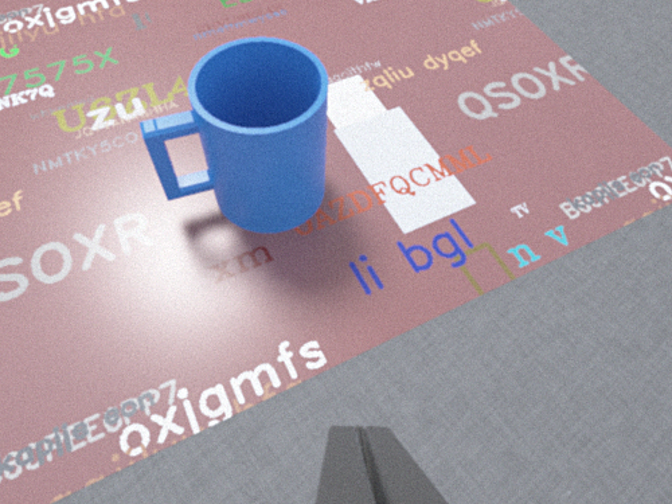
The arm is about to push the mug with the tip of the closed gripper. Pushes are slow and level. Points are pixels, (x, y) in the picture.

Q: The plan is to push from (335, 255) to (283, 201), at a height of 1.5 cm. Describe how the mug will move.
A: It slides along with almost no turn.
